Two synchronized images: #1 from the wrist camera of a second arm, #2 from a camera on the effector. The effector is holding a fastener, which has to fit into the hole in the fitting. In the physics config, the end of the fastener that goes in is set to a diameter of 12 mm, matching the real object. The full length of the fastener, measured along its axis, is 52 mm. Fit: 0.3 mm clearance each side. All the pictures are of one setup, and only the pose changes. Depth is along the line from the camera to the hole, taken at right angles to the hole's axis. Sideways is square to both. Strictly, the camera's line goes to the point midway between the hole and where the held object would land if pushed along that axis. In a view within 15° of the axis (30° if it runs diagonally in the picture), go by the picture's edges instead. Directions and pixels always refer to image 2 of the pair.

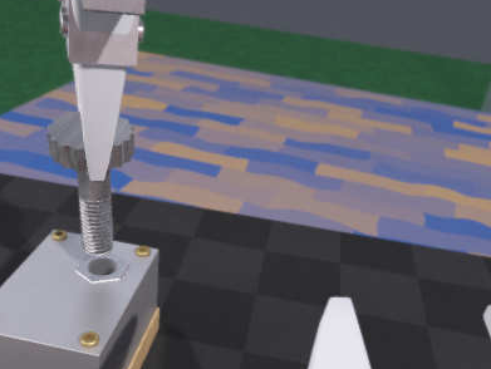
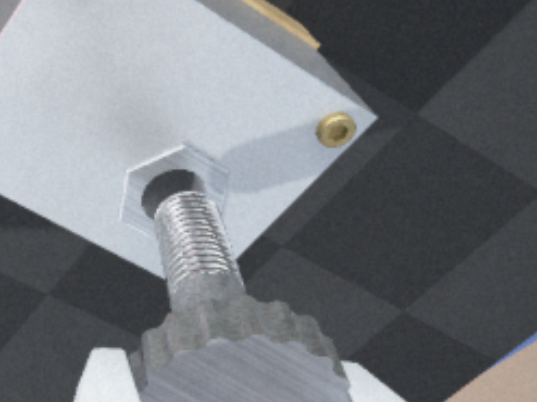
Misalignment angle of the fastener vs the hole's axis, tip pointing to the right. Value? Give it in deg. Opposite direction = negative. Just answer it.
4
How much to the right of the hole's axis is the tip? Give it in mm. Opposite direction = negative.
0.7
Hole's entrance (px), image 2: [173, 197]
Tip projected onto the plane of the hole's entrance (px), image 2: [174, 190]

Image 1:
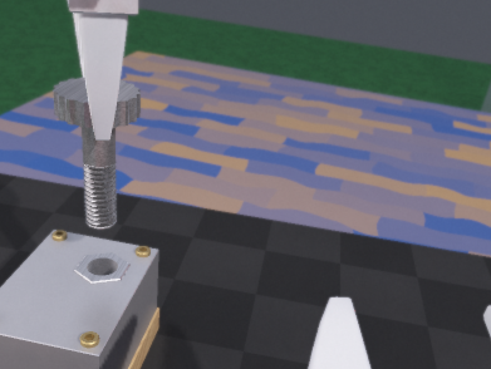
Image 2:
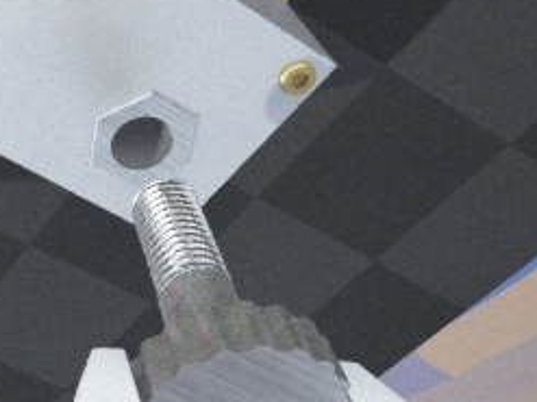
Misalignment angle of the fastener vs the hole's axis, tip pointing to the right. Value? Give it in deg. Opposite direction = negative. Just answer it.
0
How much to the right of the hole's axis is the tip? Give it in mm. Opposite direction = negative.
0.0
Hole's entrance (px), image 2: [141, 143]
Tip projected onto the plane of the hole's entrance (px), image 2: [141, 143]

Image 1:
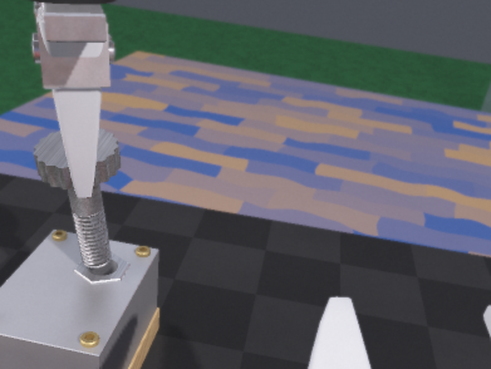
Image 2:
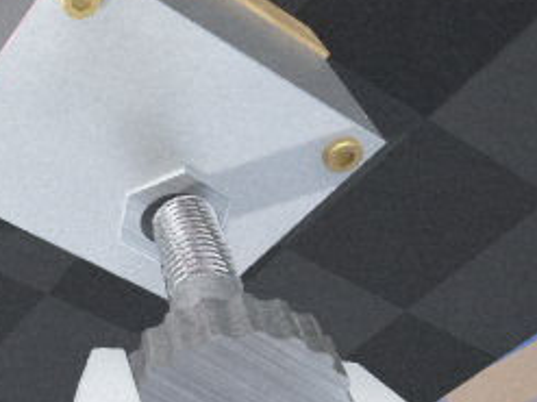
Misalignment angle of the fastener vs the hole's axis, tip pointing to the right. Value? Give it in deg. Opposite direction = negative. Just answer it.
2
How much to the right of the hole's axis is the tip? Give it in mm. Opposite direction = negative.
1.7
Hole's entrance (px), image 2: [173, 219]
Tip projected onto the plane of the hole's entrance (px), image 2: [181, 211]

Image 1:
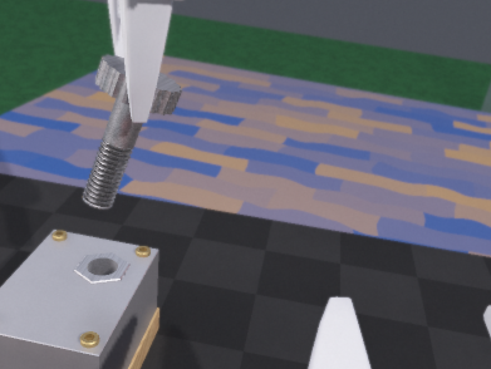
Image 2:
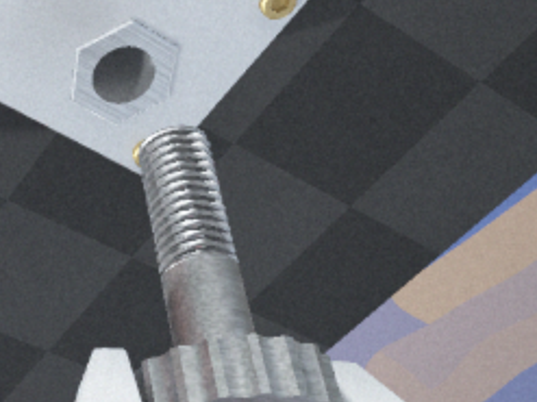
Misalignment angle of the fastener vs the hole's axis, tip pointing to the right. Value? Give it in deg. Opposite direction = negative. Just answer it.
11
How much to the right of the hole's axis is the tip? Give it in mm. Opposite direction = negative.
2.2
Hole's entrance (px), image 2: [123, 75]
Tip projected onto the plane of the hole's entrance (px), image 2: [133, 70]

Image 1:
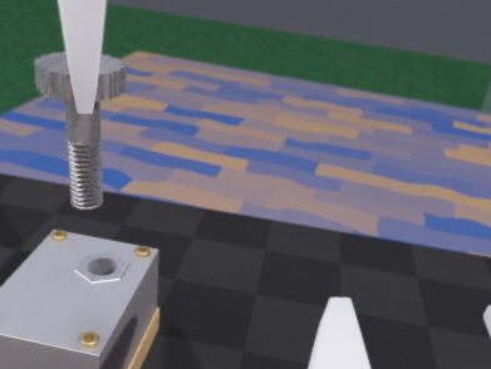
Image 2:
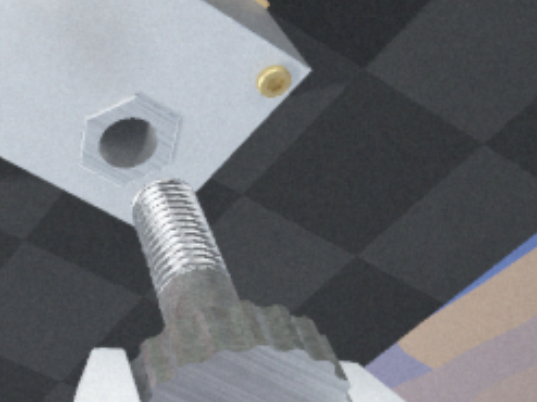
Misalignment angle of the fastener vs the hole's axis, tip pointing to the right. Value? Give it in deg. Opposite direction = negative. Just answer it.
0
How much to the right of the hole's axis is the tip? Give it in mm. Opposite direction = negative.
2.5
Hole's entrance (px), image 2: [128, 143]
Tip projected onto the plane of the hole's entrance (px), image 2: [134, 122]
